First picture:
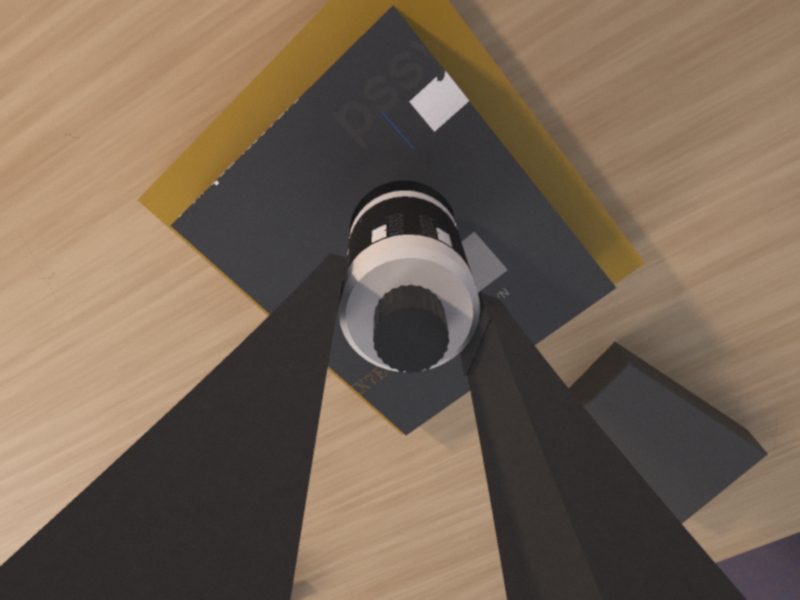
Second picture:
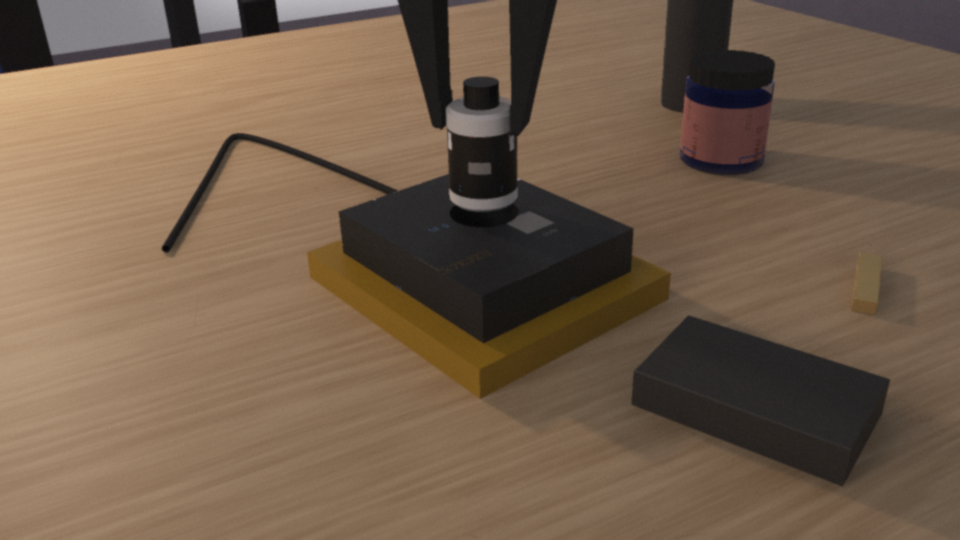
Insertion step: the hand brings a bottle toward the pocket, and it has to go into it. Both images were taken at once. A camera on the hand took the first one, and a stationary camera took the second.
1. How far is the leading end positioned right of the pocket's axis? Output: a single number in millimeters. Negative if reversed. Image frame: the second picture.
0.1
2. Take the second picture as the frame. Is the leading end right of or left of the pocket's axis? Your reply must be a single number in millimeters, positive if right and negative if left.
0.1
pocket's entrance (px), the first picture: (403, 233)
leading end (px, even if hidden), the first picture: (404, 242)
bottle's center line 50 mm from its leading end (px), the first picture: (409, 312)
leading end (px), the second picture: (483, 198)
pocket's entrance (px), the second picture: (483, 212)
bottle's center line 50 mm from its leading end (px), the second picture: (481, 109)
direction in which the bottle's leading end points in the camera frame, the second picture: [0.02, 0.87, 0.49]
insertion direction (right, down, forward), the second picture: [0.03, 0.87, 0.49]
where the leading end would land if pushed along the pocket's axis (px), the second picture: (484, 212)
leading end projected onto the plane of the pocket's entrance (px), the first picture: (403, 233)
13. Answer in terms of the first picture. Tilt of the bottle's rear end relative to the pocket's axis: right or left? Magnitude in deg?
0 deg
